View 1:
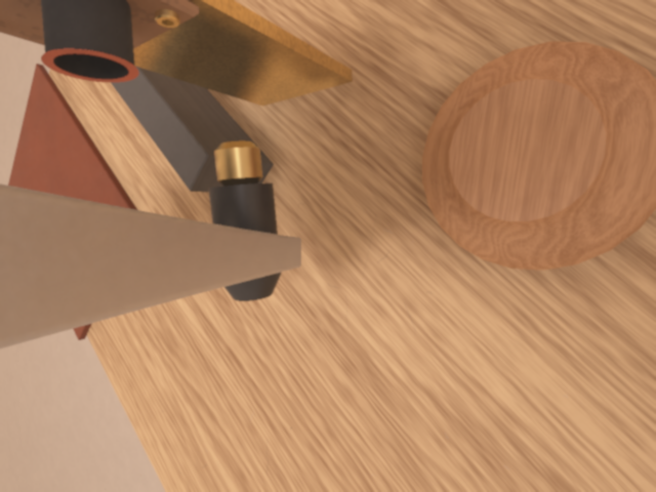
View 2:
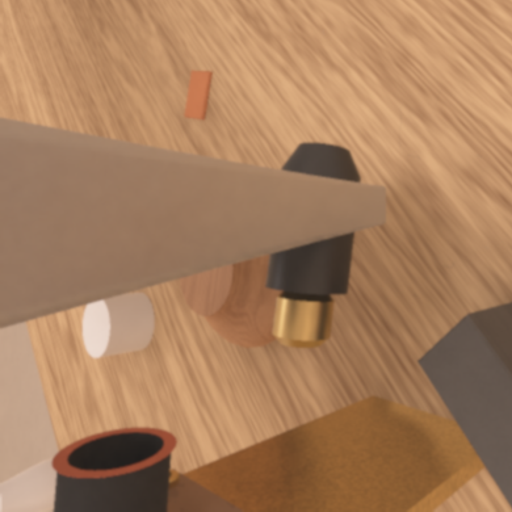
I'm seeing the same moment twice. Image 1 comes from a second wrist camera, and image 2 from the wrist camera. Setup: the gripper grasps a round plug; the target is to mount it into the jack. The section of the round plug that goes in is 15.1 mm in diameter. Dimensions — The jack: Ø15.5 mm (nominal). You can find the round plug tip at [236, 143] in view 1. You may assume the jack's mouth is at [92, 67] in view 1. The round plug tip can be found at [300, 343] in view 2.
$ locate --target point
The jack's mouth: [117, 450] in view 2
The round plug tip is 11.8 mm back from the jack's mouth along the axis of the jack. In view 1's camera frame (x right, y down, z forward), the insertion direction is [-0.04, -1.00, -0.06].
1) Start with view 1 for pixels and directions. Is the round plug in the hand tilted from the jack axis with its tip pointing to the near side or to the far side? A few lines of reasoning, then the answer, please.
Tip at [236, 143]
50 mm back along its center line: [252, 288]
If it were straight, that would be at [244, 291]
The difference has a component of 1.7 px to the far side
At about 0.65 px/mm, that's 1.7 / 0.65 = 2.6 mm
Its tail end leans asin(2.6 / 50) = 3° that way, so its tip points to the near side
Answer: near side
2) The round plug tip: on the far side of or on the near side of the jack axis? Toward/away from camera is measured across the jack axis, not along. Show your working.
View 1: tip at [236, 143], jack at [92, 67]
View 2: tip at [300, 343], jack at [117, 450]
Let g be the gap along the axis, d the offset away from view 1's camera, and s the offset to the right in view 1
s ≈ 36.4 mm
In view 1 it looks 17.4 mm out along the axis: 0.94 g + 0.33 d - 0.06 s = 17.4
In view 2 it looks 39.8 mm across the axis (right is positive): 0.87 d + 0.49 s = 39.8
Solving: g = 12.0 mm, d = 25.2 mm
Answer: far side
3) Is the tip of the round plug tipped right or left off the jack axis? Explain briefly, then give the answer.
Tip at [236, 143]
50 mm back along its center line: [252, 288]
If it were straight, that would be at [244, 291]
The difference has a component of 9.4 px right
At about 2.91 px/mm, that's 9.4 / 2.91 = 3.2 mm
Its tail end leans asin(3.2 / 50) = 4° that way, so its tip points left
Answer: left
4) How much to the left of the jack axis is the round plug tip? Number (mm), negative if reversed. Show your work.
Tip at [236, 143], jack at [92, 67]
Gap along the axis ≈ 11.8 mm
Pushed straight in, it lands at [234, 107]
Its miss has a component of 136.8 px right
Scale that way ≈ 3.76 px/mm
Offset = 136.8 / 3.76 = 36.4 mm
Answer: -36.4
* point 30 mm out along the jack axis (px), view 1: [101, 193]
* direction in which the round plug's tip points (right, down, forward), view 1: [-0.08, -0.99, -0.14]
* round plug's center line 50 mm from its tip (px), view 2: [323, 157]
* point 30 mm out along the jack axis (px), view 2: [130, 287]
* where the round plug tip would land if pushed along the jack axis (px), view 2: [297, 389]
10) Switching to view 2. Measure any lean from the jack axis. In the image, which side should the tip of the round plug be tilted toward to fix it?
Right
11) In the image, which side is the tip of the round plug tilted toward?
Left
